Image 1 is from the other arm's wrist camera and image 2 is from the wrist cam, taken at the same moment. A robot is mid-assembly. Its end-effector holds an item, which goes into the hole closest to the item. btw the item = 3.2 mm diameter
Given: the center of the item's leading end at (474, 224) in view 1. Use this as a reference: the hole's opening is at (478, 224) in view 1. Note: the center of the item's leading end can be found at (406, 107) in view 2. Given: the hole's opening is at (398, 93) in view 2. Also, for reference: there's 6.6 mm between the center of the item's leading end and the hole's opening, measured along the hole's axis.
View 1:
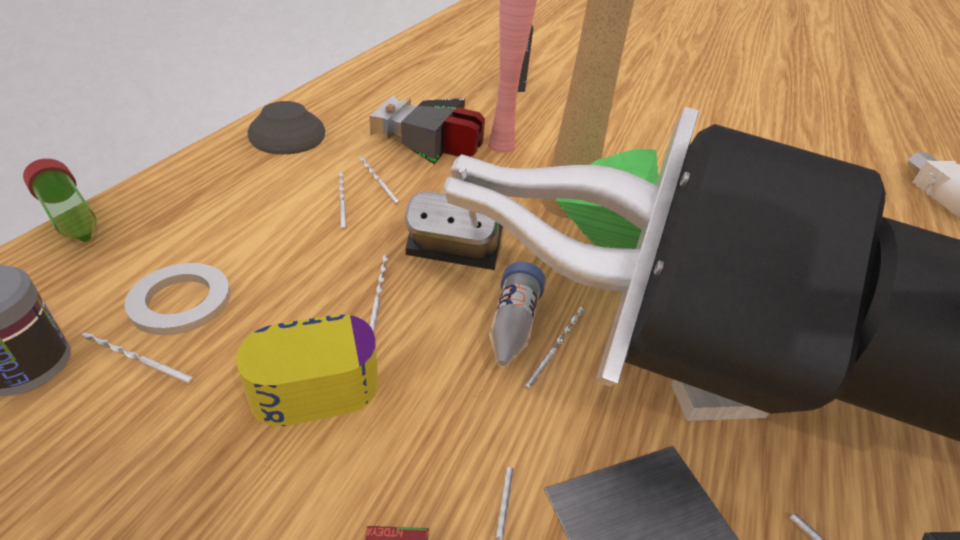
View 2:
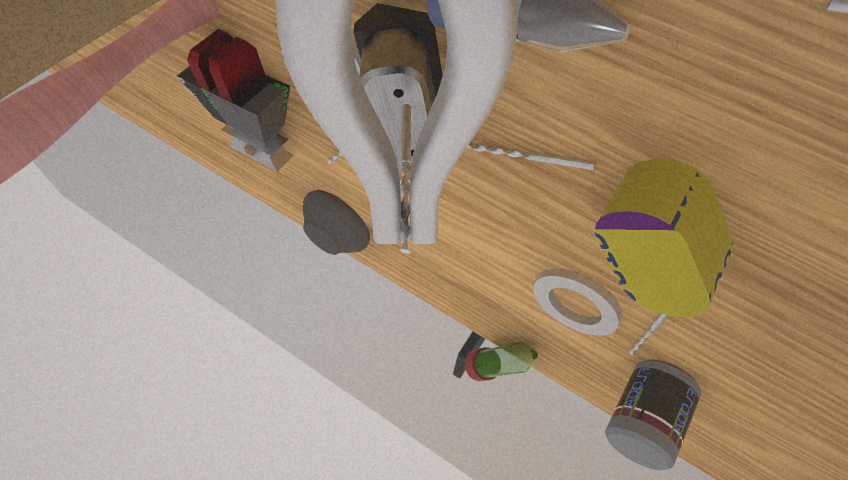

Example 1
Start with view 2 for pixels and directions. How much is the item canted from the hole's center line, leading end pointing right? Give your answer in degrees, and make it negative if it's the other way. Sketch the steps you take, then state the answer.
Leading end at (406, 107)
50 mm back along its center line: (405, 228)
If it were straight, that would be at (402, 224)
The difference has a component of 3.2 px right
At about 3.7 px/mm, that's 3.2 / 3.7 = 0.9 mm
Its tail end leans asin(0.9 / 50) = 1° that way, so its leading end points left
So: -1

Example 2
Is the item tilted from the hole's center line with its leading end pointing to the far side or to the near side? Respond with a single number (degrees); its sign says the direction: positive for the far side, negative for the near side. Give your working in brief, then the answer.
If it were straight, the item would be seen about 38° from end-on
It's seen about 40° from end-on
Its tail end leans 40 - 38 = 2° to the far side, so its leading end points to the near side
So: -2

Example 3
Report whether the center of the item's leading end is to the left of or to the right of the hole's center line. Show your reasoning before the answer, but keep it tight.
Leading end at (406, 107), hole at (398, 93)
Gap along the axis ≈ 6.6 mm
Pushed straight in, it lands at (406, 94)
Its miss has a component of 8.0 px right
Scale that way ≈ 3.01 px/mm
Offset = 8.0 / 3.01 = 2.7 mm
So: right

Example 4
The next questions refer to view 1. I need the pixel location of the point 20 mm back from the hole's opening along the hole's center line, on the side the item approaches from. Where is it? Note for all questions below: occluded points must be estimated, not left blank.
(476, 208)

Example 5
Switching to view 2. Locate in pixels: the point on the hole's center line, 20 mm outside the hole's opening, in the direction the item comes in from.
(396, 133)

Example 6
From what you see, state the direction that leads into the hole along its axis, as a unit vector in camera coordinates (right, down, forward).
[0.00, -0.78, 0.63]

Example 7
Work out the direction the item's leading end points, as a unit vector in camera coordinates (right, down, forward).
[-0.01, -0.80, 0.60]

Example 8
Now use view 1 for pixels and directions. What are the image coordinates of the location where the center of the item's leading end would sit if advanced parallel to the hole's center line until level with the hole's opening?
(475, 229)

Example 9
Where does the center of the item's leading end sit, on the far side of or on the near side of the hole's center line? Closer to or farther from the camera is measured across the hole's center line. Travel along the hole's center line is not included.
near side

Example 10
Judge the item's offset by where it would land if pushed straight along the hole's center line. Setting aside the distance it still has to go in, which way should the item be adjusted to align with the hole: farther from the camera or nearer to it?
Farther
